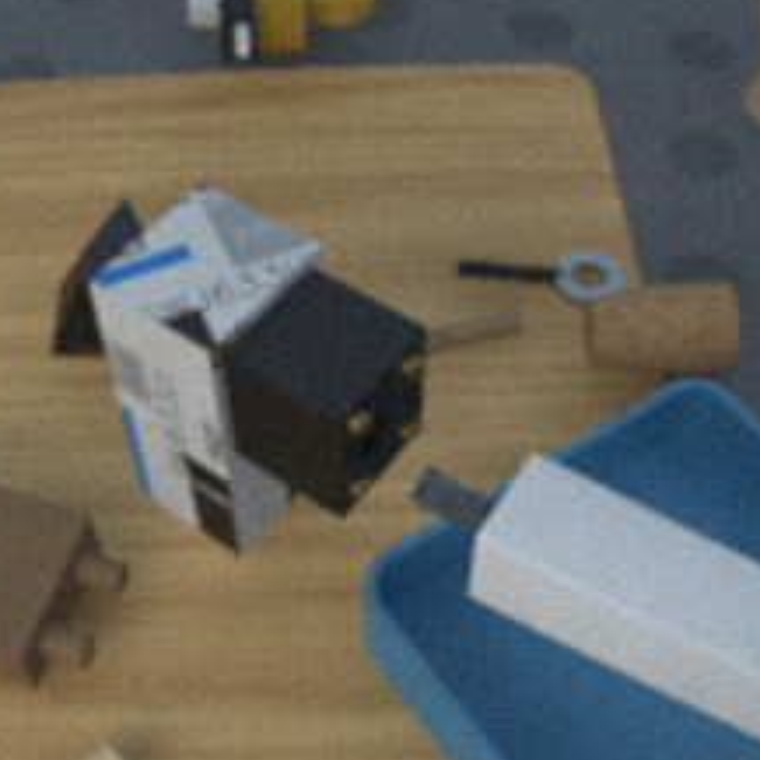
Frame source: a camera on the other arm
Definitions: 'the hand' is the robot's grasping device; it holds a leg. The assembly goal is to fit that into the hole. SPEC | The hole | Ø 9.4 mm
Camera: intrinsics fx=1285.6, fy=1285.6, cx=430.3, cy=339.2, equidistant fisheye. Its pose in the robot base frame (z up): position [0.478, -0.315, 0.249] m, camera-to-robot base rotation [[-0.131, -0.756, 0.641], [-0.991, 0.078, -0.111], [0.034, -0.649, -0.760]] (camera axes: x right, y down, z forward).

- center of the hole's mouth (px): (373, 437)
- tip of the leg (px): (417, 482)
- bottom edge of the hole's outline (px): (360, 458)
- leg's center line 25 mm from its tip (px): (537, 543)
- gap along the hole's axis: 13 mm
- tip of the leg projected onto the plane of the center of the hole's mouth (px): (362, 449)
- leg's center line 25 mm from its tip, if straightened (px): (533, 549)

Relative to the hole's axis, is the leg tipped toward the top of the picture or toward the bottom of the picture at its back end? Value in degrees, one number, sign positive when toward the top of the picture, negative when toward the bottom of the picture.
3

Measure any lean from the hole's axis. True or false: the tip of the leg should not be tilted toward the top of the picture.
False

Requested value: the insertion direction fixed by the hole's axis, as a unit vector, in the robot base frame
[0.67, 0.75, 0.00]

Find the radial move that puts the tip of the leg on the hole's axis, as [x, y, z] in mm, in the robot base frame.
[2.7, -2.4, 0.0]

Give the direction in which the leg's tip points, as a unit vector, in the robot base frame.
[0.62, 0.79, 0.00]

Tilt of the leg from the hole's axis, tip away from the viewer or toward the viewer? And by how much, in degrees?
2° toward

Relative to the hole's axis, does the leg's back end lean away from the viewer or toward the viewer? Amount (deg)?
2° away

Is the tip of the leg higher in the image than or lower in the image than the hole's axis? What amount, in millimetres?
3 mm lower

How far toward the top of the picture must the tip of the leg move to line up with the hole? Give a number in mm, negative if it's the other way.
3
